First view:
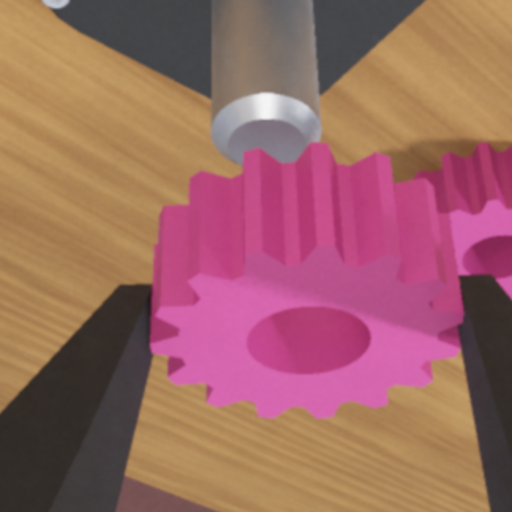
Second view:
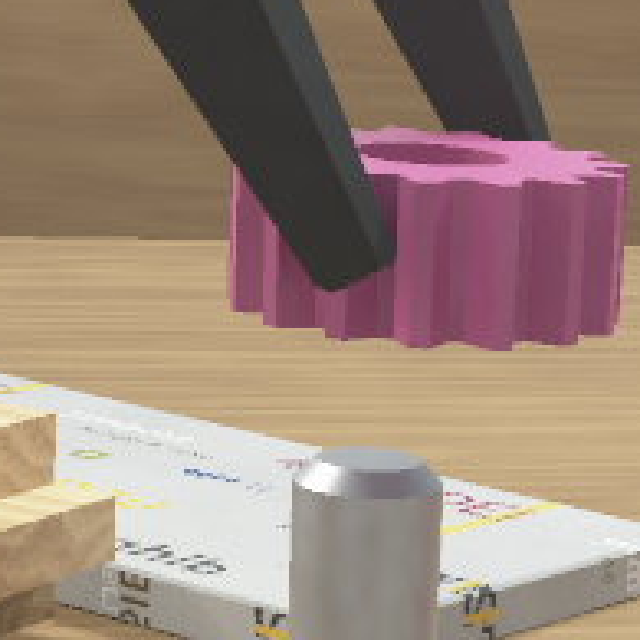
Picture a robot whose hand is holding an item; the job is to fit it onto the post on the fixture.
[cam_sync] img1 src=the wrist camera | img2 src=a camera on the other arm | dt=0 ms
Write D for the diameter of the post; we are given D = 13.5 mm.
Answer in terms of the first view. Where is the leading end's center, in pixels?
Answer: [303, 243]

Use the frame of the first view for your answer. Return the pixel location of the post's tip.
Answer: [266, 145]

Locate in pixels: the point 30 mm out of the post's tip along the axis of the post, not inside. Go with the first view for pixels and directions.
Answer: [273, 354]

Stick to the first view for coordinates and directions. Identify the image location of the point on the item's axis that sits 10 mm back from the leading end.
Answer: [307, 313]

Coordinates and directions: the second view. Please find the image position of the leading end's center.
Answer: [424, 311]

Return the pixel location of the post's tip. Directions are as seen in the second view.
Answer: [369, 458]

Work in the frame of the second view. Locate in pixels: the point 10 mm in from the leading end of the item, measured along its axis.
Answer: [429, 197]

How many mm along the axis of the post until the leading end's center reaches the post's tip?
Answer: 13 mm

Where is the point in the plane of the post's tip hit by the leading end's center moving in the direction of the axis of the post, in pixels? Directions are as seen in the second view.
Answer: [417, 456]

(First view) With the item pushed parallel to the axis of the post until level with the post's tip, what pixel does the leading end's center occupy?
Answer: [299, 160]

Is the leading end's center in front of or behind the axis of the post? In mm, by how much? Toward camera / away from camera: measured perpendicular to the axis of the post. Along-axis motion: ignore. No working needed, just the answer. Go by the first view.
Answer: behind, 3 mm

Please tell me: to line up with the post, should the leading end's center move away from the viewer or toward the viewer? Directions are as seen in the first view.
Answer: toward
